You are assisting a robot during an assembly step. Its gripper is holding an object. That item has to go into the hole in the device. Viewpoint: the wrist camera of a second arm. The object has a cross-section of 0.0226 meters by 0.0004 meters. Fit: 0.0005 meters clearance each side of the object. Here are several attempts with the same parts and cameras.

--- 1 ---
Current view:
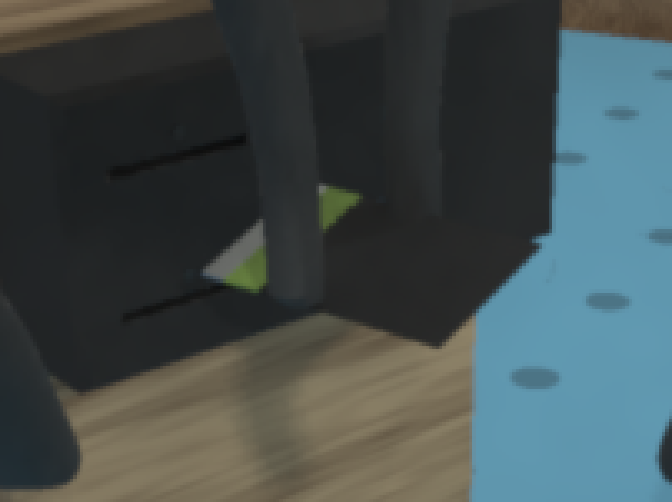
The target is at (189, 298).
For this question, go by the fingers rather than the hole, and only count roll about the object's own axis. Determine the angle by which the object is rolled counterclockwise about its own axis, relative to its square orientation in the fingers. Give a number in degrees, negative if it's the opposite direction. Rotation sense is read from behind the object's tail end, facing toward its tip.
17

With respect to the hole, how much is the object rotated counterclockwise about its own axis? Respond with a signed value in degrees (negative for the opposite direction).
16

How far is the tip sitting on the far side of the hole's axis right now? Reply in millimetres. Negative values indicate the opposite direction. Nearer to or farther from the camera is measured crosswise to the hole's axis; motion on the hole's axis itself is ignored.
-10.0
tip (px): (255, 227)
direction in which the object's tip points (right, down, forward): [-0.78, -0.31, 0.55]
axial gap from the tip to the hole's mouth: 18.1 mm

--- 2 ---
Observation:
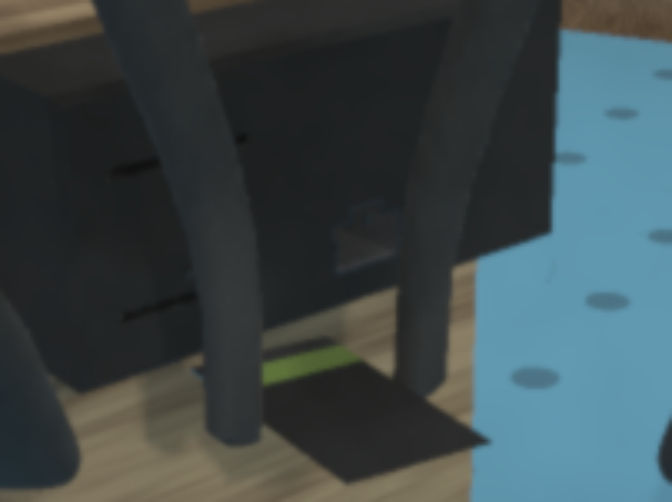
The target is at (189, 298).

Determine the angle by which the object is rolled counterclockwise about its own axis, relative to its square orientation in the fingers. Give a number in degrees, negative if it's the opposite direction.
0

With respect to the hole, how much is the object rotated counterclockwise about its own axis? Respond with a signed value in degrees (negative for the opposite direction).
-3

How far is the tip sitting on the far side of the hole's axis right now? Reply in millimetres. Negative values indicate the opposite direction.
1.6
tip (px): (259, 352)
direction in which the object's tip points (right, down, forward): [-0.56, -0.43, 0.71]
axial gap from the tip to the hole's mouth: 17.4 mm

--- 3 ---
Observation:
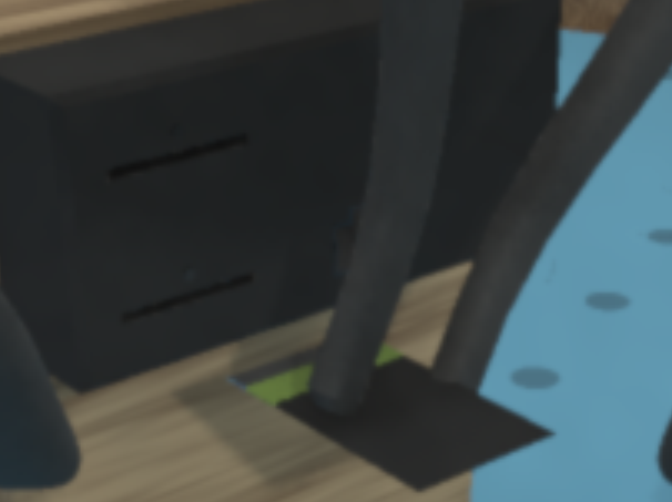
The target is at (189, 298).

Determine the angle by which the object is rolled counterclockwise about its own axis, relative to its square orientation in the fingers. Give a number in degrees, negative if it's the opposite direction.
28

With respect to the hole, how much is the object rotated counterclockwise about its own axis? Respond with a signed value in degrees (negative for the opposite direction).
0

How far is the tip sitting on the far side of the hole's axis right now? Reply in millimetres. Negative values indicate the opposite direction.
-0.3
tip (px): (295, 354)
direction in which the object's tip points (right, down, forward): [-0.63, -0.40, 0.67]
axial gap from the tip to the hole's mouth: 26.2 mm

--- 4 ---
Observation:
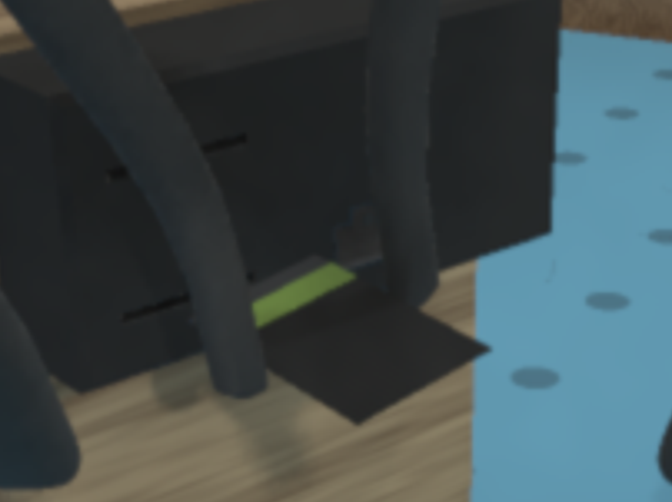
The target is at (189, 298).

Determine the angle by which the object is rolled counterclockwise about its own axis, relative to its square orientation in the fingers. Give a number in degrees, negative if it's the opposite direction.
0

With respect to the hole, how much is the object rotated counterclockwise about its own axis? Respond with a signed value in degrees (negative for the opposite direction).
10

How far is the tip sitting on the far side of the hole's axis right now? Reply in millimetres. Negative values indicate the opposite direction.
0.1
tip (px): (253, 287)
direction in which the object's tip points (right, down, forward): [-0.61, -0.42, 0.68]
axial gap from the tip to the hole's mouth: 11.5 mm

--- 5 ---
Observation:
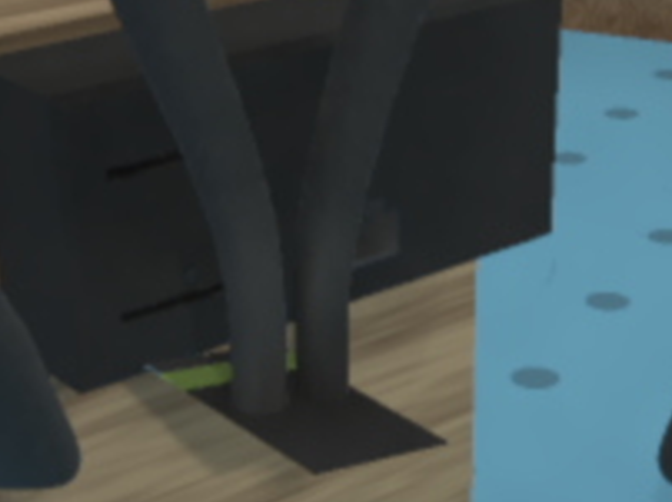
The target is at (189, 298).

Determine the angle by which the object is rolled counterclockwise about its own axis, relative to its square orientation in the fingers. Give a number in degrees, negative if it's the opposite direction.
-8

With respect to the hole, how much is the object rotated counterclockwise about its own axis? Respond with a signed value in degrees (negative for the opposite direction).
-8
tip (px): (212, 353)
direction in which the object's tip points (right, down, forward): [-0.62, -0.41, 0.67]
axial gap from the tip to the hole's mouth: 10.4 mm
